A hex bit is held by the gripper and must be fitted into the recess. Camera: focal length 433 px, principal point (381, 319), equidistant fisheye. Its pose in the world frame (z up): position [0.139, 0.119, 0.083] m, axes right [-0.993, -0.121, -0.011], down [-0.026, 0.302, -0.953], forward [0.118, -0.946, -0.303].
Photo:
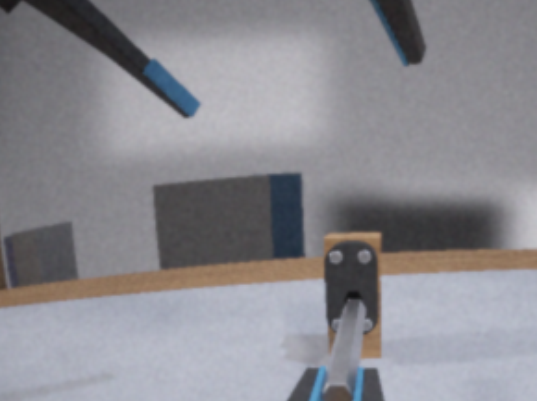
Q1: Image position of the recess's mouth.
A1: (353, 300)
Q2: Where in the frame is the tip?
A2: (354, 308)
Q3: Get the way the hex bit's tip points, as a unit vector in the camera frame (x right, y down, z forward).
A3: [0.00, -0.32, 0.95]
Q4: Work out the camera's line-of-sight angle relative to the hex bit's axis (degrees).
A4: 17 degrees
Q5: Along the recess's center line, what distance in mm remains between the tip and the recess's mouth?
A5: Unclear from this far: roughly 4 to 24 mm. A closer look would settle it.
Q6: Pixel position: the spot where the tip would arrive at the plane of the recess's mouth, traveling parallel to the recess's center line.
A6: (357, 295)
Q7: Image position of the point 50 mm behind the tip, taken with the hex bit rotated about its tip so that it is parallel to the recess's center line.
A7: (344, 357)
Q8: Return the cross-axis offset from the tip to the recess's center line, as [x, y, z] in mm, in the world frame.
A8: [1.8, 0.2, -2.0]
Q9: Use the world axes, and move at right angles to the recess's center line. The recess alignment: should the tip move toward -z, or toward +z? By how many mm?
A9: -z, 2.0 mm
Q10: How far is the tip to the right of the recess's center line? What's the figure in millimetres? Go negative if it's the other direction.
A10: 1.3
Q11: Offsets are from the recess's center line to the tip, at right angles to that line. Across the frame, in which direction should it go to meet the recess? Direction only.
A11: left
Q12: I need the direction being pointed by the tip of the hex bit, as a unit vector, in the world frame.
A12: [0.12, -0.99, 0.01]
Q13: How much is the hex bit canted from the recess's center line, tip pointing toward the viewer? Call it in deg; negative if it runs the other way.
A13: 1
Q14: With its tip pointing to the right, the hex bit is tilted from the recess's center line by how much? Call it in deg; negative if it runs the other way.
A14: 0
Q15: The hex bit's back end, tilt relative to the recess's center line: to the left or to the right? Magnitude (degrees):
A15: 0 degrees
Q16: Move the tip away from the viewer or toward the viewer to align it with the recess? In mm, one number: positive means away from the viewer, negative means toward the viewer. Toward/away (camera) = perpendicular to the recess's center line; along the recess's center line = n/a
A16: 2.3
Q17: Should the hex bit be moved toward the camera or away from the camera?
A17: away from the camera
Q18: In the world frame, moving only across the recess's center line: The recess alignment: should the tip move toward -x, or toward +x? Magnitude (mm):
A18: +x, 1.8 mm
